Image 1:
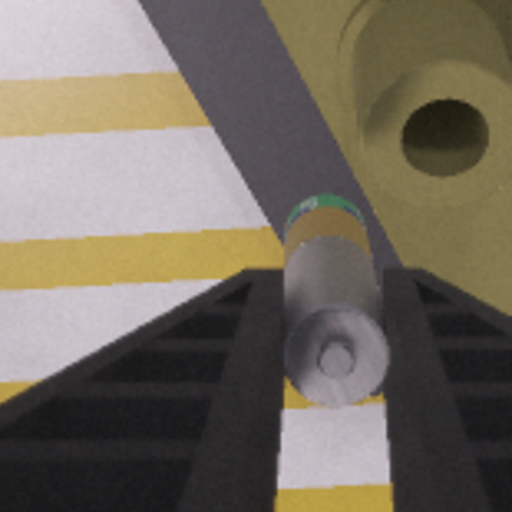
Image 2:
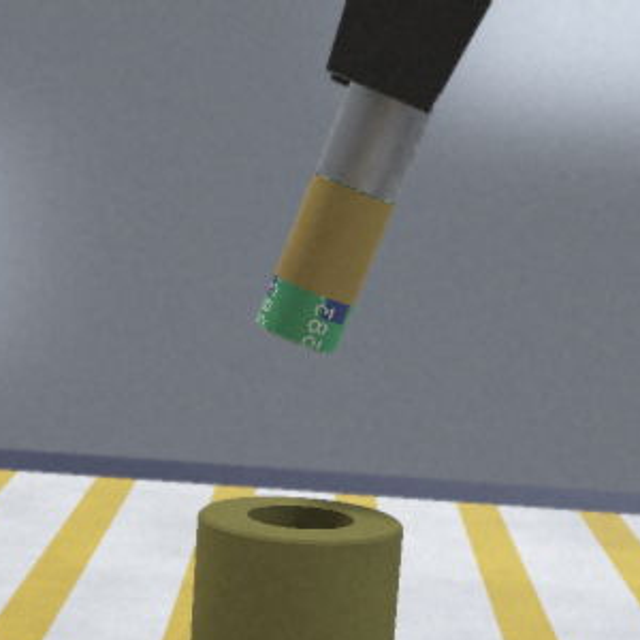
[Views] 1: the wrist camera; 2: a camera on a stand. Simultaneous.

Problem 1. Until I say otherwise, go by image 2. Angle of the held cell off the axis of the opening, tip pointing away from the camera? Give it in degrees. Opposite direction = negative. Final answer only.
0

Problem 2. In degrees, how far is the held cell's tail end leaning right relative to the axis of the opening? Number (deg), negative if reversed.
18

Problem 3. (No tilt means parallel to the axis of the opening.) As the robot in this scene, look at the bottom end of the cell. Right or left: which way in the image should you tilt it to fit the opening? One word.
right

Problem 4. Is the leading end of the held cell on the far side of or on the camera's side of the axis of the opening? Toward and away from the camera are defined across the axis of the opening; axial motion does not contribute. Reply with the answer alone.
far side

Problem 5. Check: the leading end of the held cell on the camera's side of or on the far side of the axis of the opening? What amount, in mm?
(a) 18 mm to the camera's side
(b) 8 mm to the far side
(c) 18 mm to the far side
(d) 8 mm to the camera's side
c
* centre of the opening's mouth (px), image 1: [445, 138]
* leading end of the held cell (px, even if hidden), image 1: [325, 233]
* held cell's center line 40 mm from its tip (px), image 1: [335, 342]
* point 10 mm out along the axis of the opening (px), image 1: [453, 175]
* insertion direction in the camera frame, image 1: [-0.04, -0.51, 0.86]
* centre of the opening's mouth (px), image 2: [300, 517]
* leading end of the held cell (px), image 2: [294, 338]
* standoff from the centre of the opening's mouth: 19 mm
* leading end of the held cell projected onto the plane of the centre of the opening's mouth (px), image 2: [284, 486]
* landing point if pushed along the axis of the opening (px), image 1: [320, 160]
